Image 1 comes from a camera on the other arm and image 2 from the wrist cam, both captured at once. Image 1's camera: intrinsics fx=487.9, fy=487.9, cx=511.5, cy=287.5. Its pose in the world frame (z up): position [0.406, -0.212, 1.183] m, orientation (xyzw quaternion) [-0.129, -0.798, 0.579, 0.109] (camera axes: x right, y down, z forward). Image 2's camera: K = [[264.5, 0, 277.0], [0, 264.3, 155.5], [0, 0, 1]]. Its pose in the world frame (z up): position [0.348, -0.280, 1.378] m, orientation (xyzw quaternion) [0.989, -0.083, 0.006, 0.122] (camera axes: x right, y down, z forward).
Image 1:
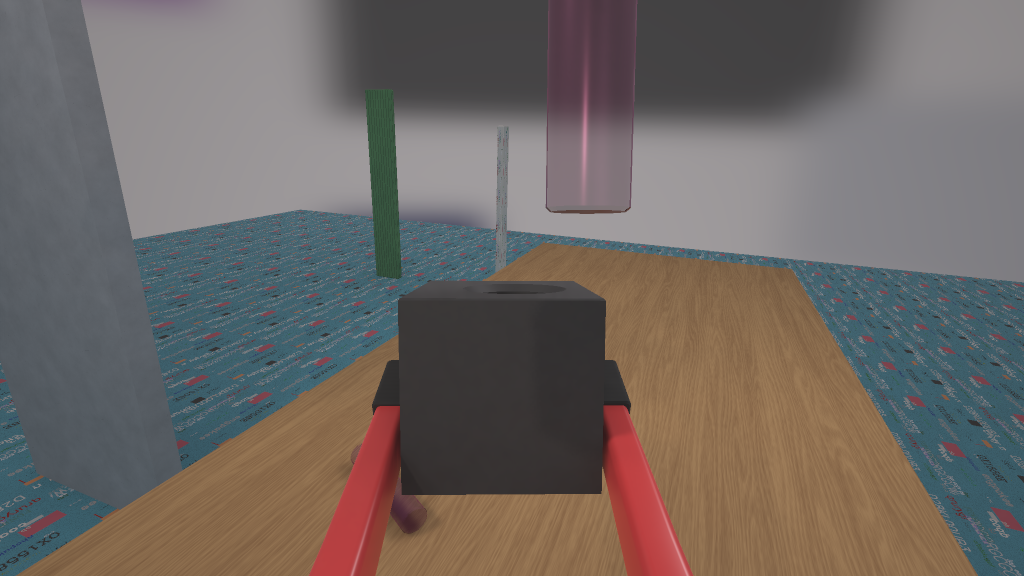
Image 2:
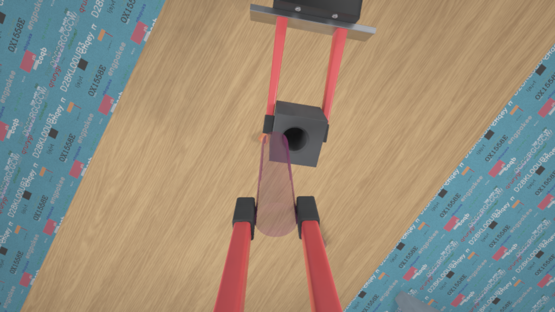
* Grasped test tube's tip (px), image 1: (587, 211)
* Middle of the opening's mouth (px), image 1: (514, 288)
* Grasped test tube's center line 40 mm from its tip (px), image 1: (591, 47)
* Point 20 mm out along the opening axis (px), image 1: (515, 211)
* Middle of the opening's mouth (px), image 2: (294, 140)
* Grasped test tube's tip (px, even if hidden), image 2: (274, 143)
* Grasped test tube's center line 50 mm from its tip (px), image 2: (275, 173)
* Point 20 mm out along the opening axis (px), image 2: (296, 149)
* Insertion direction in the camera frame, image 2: [-0.02, -0.44, 0.90]
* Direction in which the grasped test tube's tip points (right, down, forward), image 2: [-0.01, -0.44, 0.90]
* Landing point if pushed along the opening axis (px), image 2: (274, 134)
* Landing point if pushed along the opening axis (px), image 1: (586, 289)

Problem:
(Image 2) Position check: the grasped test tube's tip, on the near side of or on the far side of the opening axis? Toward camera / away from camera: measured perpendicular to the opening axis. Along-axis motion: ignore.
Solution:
Near side

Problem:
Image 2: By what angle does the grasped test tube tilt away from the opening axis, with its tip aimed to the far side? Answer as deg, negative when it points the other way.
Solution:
0

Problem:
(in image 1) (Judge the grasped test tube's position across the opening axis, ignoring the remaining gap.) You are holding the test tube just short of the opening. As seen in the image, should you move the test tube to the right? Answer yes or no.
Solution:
No

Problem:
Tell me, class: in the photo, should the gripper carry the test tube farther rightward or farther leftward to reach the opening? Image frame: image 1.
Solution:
It should carry it farther leftward.

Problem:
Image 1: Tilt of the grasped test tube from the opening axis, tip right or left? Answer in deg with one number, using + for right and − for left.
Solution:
0
